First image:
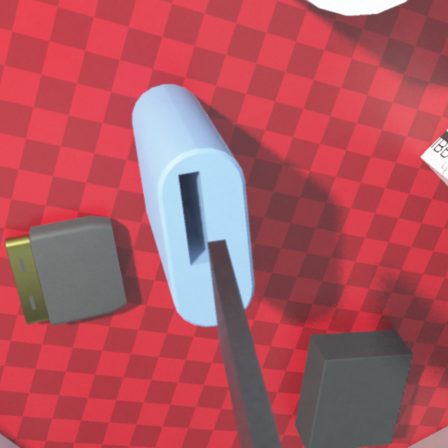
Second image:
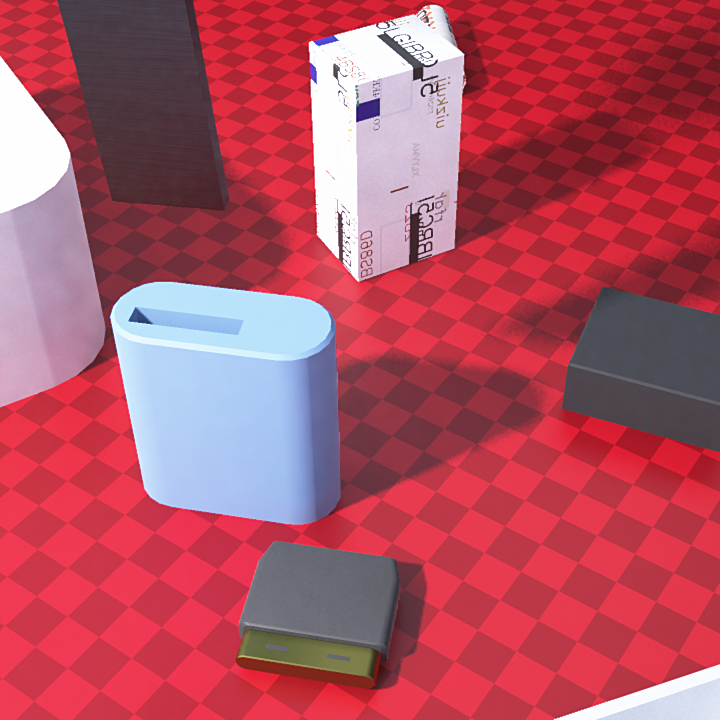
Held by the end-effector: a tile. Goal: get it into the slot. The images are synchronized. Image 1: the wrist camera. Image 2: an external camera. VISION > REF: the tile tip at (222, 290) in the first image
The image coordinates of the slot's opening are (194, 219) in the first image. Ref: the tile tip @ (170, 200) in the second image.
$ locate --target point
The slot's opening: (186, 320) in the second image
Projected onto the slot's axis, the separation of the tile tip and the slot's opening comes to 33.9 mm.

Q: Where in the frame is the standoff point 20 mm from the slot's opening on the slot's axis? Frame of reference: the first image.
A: (210, 257)

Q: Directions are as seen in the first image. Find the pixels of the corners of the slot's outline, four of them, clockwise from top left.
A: (178, 174), (199, 170), (210, 261), (190, 266)

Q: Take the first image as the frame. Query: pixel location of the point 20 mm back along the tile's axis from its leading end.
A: (234, 343)

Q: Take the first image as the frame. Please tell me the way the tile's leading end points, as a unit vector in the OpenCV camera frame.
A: [-0.20, -0.39, 0.90]

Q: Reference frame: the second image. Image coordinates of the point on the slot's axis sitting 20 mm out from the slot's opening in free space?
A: (176, 251)

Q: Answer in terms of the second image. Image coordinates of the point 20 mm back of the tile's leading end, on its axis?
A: (153, 123)

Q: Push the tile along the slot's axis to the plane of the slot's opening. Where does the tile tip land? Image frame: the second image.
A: (188, 322)

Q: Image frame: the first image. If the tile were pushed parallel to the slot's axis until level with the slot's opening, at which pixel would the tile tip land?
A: (193, 222)

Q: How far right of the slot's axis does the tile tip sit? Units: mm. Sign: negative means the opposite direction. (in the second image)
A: 0

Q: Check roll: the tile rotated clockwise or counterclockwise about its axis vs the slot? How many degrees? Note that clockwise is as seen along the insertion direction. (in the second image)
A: 0 deg

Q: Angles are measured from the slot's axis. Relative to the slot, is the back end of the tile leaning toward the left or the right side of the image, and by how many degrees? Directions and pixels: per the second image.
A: Toward the left side, 4 degrees

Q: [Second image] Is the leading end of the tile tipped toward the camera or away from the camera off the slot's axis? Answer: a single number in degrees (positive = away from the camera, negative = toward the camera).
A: 4

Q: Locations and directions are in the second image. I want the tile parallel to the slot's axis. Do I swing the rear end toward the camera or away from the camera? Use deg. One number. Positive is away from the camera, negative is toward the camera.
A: 4

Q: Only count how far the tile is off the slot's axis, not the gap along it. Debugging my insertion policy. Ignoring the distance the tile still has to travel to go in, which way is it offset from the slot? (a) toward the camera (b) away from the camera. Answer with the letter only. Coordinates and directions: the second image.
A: a

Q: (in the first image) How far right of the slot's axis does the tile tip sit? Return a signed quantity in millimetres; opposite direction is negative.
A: -1

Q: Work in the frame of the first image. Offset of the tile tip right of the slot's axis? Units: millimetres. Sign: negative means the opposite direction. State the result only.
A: -1
